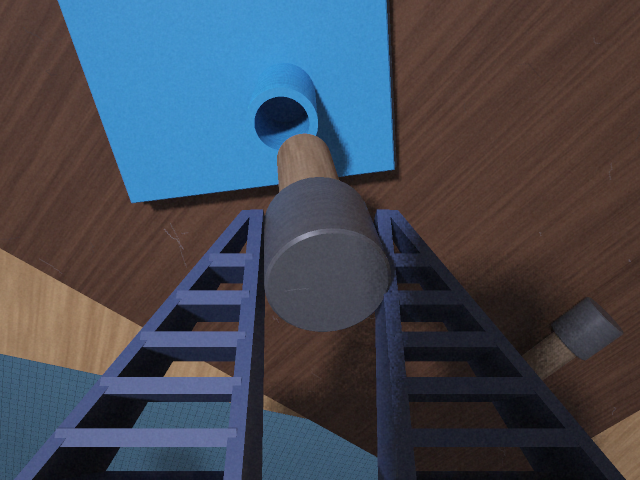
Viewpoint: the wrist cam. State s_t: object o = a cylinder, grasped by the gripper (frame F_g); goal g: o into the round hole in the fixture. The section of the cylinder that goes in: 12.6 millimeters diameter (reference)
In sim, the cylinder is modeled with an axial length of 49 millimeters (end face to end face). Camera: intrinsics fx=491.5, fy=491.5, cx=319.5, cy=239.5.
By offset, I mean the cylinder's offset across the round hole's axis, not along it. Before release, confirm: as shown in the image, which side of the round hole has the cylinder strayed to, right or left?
Right
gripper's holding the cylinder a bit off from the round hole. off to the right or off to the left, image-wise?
to the right
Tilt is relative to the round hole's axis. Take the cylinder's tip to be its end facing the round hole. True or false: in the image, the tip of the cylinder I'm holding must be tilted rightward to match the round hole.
True
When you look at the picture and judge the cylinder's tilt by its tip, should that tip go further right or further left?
The tip should go further right.
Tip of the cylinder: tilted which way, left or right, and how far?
3.9° to the left
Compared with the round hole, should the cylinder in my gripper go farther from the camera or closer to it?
It should go closer to the camera.
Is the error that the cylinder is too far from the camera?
Yes
